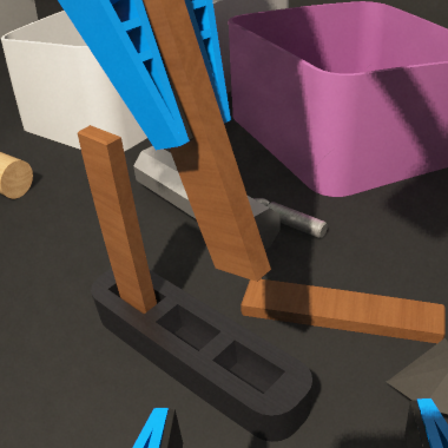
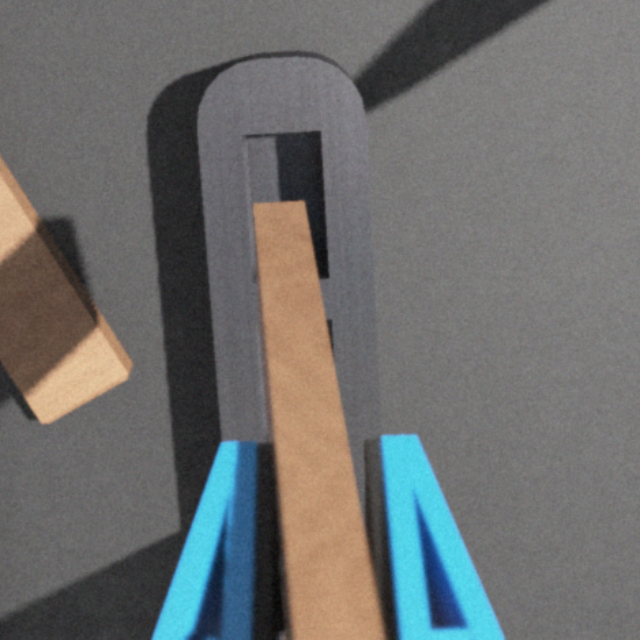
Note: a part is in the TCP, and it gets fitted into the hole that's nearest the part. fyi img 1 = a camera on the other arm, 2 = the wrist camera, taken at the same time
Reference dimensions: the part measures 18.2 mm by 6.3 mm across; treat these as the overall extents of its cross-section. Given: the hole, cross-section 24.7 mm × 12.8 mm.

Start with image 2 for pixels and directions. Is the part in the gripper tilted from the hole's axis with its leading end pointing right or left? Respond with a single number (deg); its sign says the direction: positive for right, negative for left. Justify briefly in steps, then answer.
Leading end at (280, 264)
50 mm back along its center line: (313, 519)
If it were straight, that would be at (270, 391)
The difference has a component of 41.6 px right
At about 11.19 px/mm, that's 41.6 / 11.19 = 3.7 mm
Its tail end leans asin(3.7 / 50) = 4° that way, so its leading end points left
Answer: -4
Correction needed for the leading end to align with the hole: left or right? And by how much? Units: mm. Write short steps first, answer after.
Leading end at (280, 264), hole at (286, 207)
Gap along the axis ≈ 47.2 mm
Pushed straight in, it lands at (285, 200)
Its miss has a component of 0.4 px left
Scale that way ≈ 6.1 px/mm
Offset = 0.4 / 6.1 = 0.1 mm
Answer: 0.1 mm right
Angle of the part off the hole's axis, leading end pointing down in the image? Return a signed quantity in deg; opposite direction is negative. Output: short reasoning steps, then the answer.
Leading end at (280, 264)
50 mm back along its center line: (313, 519)
If it were straight, that would be at (270, 391)
The difference has a component of 135.2 px down in the image
At about 10.54 px/mm, that's 135.2 / 10.54 = 12.8 mm
Its tail end leans asin(12.8 / 50) = 15° that way, so its leading end points up in the image
Answer: -15
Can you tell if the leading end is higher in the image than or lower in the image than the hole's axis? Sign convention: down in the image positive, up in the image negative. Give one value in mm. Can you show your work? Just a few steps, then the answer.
Leading end at (280, 264), hole at (286, 207)
Gap along the axis ≈ 47.2 mm
Pushed straight in, it lands at (285, 200)
Its miss has a component of 7.4 px up in the image
Scale that way ≈ 6.0 px/mm
Offset = 7.4 / 6.0 = 1.2 mm
Answer: -1.2
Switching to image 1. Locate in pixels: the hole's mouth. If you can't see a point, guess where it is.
(248, 365)
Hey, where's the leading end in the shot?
(243, 270)
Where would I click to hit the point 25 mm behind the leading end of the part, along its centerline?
(217, 199)
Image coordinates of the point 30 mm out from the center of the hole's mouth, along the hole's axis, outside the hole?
(243, 308)
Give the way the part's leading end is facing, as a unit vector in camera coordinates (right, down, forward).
[0.23, 0.74, 0.64]
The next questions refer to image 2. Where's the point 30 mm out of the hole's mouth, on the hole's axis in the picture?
(283, 245)
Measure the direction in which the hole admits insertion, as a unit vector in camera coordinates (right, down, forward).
[-0.02, -0.21, 0.98]
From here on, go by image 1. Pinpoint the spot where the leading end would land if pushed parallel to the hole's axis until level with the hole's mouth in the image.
(250, 367)
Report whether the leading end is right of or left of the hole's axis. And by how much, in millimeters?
0.9 mm right
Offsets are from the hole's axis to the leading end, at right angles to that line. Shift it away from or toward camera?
Away
